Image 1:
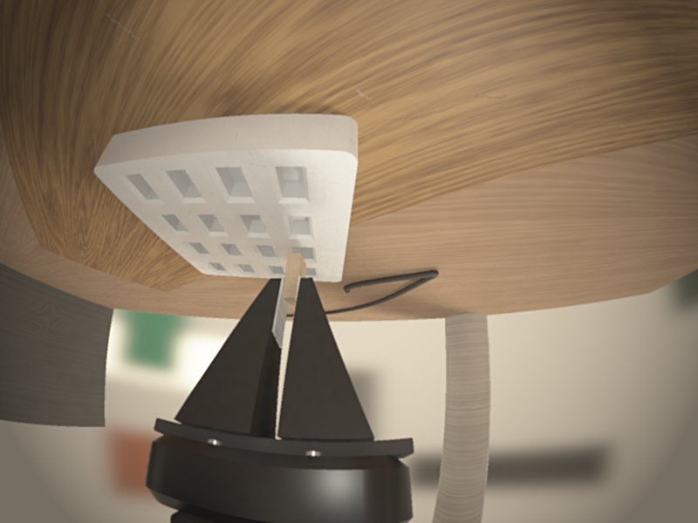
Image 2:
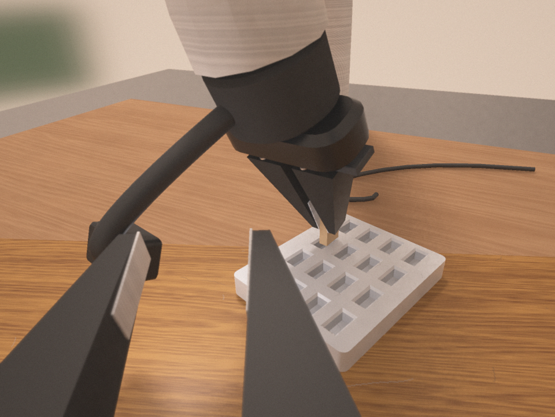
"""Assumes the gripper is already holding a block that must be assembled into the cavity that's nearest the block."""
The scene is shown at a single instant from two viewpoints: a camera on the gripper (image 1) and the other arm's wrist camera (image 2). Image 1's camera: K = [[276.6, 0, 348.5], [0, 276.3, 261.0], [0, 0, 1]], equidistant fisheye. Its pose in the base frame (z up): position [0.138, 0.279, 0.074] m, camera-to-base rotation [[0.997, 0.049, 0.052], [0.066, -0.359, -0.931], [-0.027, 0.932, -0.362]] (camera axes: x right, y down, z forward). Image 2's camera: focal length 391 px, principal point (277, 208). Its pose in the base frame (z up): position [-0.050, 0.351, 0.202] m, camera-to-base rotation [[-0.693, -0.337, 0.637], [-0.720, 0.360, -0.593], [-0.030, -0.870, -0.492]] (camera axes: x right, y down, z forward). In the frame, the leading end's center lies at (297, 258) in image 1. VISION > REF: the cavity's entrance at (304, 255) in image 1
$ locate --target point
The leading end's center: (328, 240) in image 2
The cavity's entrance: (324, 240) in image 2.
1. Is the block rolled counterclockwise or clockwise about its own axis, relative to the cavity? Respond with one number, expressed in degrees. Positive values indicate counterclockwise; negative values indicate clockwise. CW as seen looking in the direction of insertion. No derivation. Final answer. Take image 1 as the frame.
5

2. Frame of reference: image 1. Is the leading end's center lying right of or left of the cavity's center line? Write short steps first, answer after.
Leading end at (297, 258), cavity at (304, 255)
Gap along the axis ≈ 2.1 mm
Pushed straight in, it lands at (297, 255)
Its miss has a component of 6.8 px left
Scale that way ≈ 1.81 px/mm
Offset = 6.8 / 1.81 = 3.8 mm
Answer: Left
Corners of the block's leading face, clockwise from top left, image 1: (287, 252), (301, 252), (306, 264), (294, 264)
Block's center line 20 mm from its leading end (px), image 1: (294, 294)
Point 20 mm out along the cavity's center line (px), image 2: (325, 220)
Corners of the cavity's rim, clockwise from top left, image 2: (313, 243), (327, 234), (336, 238), (321, 247)
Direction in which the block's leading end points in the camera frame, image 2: [0.03, 0.87, 0.49]
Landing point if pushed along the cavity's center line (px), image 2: (328, 242)
